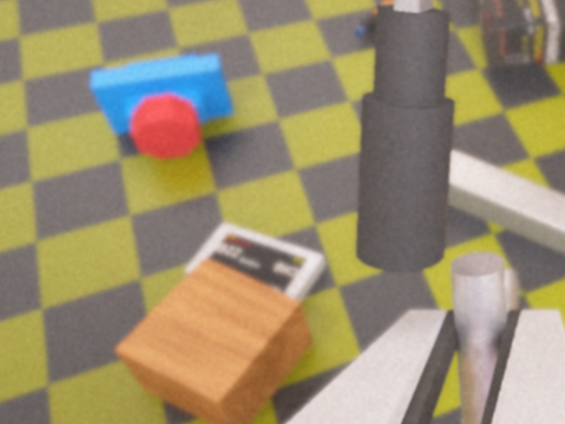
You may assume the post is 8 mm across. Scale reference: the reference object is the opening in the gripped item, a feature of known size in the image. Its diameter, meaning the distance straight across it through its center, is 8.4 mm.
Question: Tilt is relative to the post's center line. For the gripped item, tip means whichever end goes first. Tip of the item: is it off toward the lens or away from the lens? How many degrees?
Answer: Toward the lens, 3°

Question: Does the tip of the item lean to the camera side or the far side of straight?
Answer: It leans to the camera side, by 3°.

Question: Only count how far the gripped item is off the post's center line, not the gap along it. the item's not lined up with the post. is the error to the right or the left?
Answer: to the left

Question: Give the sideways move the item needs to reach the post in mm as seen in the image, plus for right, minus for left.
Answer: +11.3 mm

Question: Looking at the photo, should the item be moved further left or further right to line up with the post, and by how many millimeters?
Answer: Further right, 11.3 mm

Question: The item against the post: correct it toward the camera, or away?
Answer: toward the camera

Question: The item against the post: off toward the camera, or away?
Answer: away

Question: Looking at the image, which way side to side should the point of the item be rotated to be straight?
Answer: Right

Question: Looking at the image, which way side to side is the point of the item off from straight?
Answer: Left

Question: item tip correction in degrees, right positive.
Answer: 7
